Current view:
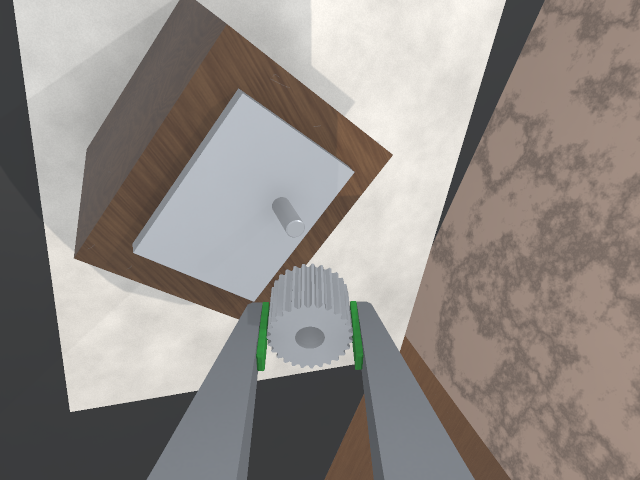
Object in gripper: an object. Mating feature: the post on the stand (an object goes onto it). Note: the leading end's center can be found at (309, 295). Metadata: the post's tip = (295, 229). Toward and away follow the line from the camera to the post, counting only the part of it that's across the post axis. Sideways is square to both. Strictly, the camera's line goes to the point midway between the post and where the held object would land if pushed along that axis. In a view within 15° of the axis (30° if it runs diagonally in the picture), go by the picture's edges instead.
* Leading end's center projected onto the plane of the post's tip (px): (271, 224)
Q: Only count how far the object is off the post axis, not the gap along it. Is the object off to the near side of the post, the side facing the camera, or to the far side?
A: near
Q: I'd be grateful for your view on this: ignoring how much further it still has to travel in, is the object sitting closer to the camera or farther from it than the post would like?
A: closer
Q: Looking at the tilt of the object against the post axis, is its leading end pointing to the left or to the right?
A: Right
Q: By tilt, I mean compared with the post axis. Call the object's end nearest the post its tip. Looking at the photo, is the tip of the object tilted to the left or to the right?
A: To the right.
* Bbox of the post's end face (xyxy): [287, 221, 304, 236]
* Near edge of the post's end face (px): (292, 223)
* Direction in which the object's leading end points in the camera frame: [-0.03, -0.52, 0.86]
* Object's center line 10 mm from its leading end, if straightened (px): (321, 316)
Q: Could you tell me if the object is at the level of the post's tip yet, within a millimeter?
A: No
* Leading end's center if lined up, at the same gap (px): (339, 298)
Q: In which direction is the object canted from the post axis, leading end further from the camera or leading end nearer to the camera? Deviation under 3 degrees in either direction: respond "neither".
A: Further
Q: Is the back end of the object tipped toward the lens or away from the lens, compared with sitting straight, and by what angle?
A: Toward the lens, 8°
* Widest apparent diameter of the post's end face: 18 px
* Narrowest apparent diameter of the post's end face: 14 px
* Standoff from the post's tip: 44 mm
